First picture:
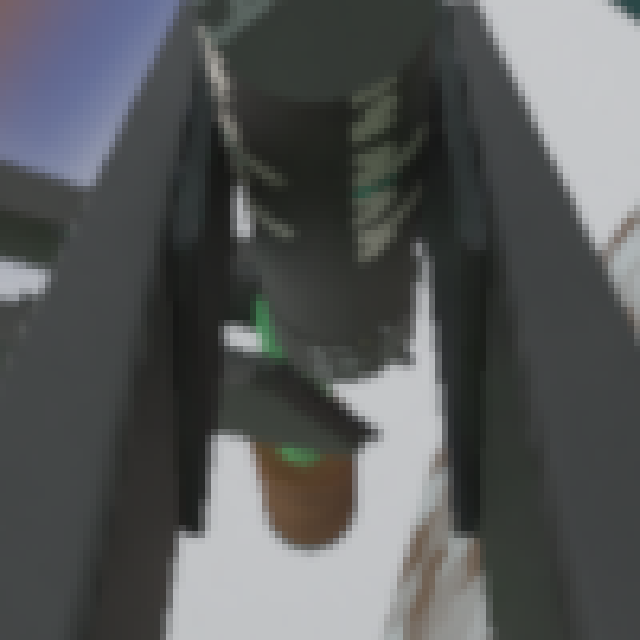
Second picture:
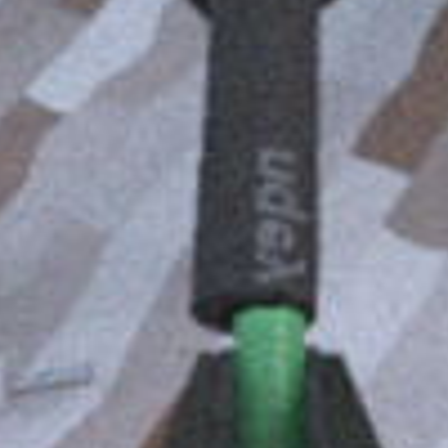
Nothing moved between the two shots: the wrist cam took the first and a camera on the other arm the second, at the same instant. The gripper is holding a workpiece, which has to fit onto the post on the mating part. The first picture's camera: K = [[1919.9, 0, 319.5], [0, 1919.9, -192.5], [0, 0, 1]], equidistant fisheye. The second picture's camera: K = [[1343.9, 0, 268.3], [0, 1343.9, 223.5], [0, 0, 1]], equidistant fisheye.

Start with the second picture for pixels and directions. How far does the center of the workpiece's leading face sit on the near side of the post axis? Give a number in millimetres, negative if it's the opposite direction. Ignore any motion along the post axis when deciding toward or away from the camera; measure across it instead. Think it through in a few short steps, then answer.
The second picture: leading end at (253, 317), post at (269, 321)
The first picture: leading end at (343, 312), post at (292, 315)
Let g be the gap along the axis, d the offset away from the second picture's camera, and s the offset to the right in the second picture
s ≈ -1.5 mm
In the second picture it looks 0.4 mm out along the axis: 0.93 g - 0.36 d = 0.4
In the first picture it looks 4.3 mm across the axis (right is positive): 0.87 d - 0.49 s = 4.3
Solving: g = 2.0 mm, d = 4.1 mm
=> -4.1
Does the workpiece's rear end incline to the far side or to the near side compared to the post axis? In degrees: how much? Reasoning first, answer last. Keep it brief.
Leading end at (253, 317)
30 mm back along its center line: (263, 51)
If it were straight, that would be at (252, 52)
The difference has a component of 0.7 px to the near side
At about 5.11 px/mm, that's 0.7 / 5.11 = 0.1 mm
Its rear end leans asin(0.1 / 30) = 0° that way
=> 0°
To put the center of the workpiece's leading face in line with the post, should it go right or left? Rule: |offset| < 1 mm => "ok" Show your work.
Leading end at (253, 317), post at (269, 321)
Gap along the axis ≈ 2.0 mm
Pushed straight on, it lands at (253, 337)
Its miss has a component of 16.3 px left
Scale that way ≈ 10.68 px/mm
Offset = 16.3 / 10.68 = 1.5 mm
=> Right
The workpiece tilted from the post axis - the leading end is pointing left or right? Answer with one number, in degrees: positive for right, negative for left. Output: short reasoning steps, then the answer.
Leading end at (253, 317)
30 mm back along its center line: (263, 51)
If it were straight, that would be at (252, 52)
The difference has a component of 11.2 px right
At about 9.47 px/mm, that's 11.2 / 9.47 = 1.2 mm
Its rear end leans asin(1.2 / 30) = 2° that way, so its leading end points left
=> -2
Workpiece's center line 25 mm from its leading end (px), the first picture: (337, 236)
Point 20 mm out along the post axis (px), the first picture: (286, 249)
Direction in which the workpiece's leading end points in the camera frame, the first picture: [0.03, 0.46, 0.89]
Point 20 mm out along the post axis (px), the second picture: (268, 132)
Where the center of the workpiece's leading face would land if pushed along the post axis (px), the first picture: (343, 318)
